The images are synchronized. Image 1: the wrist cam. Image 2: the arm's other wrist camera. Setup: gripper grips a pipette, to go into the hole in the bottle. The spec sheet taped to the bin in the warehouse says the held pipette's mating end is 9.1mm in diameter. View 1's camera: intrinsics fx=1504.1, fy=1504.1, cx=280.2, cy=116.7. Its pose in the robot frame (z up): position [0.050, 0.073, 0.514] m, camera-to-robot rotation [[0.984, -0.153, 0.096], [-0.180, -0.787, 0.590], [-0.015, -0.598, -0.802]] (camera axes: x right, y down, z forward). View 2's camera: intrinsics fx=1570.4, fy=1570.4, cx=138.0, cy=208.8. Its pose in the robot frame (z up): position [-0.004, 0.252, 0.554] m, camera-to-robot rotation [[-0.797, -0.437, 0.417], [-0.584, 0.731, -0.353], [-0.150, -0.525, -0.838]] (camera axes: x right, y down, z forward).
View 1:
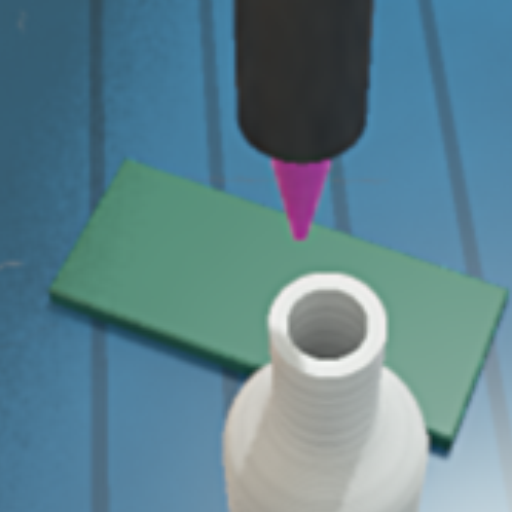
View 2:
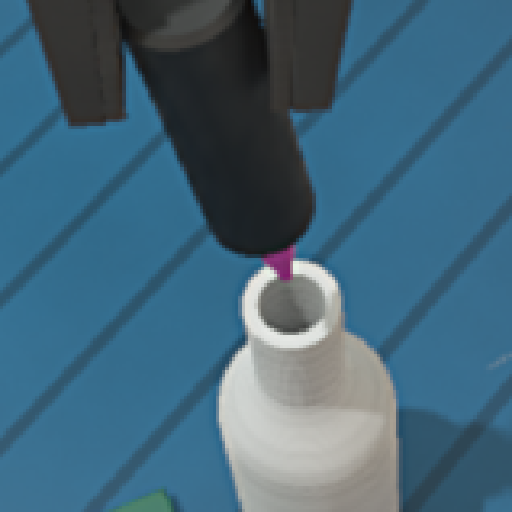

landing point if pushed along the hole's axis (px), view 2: (294, 330)
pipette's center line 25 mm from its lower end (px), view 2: (255, 193)
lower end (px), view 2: (286, 276)
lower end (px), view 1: (300, 235)
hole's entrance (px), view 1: (327, 324)
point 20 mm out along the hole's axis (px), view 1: (329, 241)

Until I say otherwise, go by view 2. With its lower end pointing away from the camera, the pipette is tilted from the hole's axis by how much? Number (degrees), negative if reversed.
3.4

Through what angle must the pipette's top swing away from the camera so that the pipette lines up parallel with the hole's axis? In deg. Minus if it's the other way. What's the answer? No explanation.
3.4
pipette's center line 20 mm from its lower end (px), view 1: (301, 122)
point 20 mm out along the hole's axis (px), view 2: (281, 236)
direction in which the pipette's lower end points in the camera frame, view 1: [0.00, 0.68, 0.73]
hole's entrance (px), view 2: (291, 303)
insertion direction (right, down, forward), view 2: [0.15, 0.53, 0.84]
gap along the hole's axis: 16.5 mm
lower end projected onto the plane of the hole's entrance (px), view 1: (300, 303)

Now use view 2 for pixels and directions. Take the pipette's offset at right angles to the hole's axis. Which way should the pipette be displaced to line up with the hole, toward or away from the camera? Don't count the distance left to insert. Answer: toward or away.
away

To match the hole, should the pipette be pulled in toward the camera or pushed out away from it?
Pushed out

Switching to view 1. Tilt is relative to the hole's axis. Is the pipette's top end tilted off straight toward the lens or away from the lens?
Away from the lens, 6.5 degrees.

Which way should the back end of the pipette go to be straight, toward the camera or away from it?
Toward the camera, by 6.5°.

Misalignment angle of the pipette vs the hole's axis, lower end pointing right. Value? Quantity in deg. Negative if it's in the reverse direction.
-0.7
